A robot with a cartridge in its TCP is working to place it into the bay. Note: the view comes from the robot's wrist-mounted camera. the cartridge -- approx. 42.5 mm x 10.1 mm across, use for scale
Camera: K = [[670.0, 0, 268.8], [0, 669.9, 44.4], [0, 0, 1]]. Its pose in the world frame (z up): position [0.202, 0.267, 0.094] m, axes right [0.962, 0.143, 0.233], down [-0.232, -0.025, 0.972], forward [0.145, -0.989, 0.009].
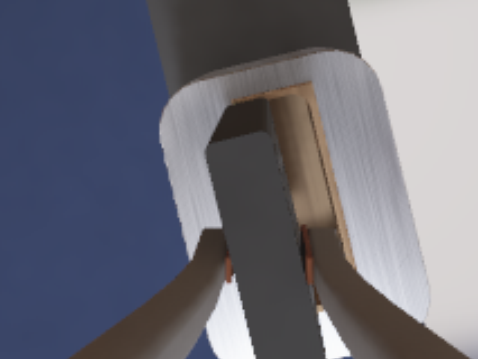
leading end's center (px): (267, 194)
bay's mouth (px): (298, 201)
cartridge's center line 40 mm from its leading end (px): (269, 254)
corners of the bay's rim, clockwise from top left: (240, 106), (306, 90), (355, 296), (289, 312)
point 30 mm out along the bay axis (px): (305, 242)
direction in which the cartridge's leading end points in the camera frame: [-0.01, -0.02, 1.00]
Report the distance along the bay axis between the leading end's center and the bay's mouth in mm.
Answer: Unclear from nearly end-on: probably 0 to 12 mm. A side view would help.
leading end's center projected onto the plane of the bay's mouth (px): (267, 192)
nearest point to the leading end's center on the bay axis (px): (298, 204)
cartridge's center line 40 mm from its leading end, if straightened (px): (268, 252)
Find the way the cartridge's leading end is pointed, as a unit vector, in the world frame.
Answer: [0.14, -0.99, -0.01]
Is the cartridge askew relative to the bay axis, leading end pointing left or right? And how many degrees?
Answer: 0 deg
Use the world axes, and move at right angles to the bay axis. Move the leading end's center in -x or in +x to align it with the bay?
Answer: +x
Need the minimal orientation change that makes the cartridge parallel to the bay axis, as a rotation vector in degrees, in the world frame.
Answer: [-1, 0, 0]
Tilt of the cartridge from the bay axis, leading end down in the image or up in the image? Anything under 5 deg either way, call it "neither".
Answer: neither
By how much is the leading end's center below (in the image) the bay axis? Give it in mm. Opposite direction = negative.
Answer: -2
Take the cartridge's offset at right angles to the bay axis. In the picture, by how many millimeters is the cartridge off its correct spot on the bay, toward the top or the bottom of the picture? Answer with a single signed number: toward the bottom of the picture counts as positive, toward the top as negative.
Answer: -2 mm
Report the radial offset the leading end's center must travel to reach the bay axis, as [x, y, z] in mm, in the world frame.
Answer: [6.1, 0.9, 3.6]
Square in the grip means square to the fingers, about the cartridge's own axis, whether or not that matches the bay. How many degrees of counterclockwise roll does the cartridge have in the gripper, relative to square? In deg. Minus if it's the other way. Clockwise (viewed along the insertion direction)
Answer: 14
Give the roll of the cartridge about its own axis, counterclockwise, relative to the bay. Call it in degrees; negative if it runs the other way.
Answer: 0
